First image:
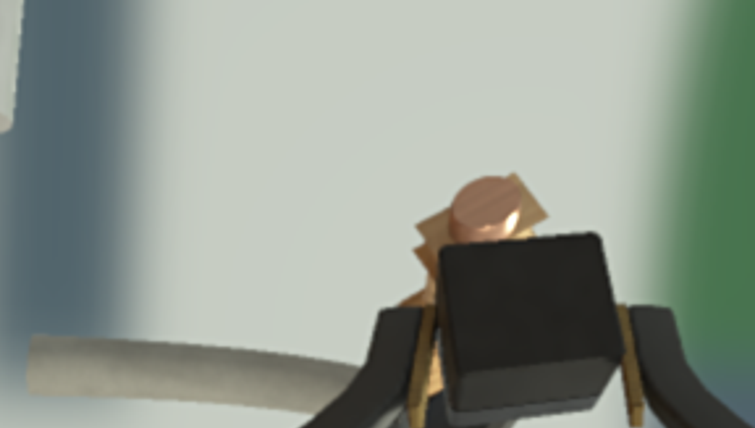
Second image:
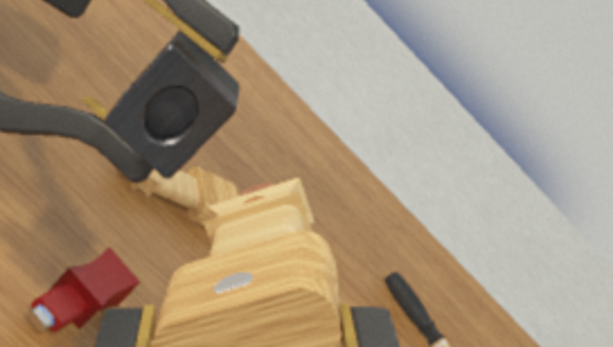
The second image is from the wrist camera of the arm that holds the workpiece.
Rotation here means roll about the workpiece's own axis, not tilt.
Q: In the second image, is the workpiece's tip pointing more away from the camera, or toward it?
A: Away
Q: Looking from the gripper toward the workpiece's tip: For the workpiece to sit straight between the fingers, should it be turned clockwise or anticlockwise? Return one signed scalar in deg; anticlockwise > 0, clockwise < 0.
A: -19
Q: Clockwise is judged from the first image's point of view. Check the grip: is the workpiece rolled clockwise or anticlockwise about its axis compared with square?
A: Clockwise
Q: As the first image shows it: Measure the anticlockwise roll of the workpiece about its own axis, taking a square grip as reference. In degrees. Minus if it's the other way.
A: -19
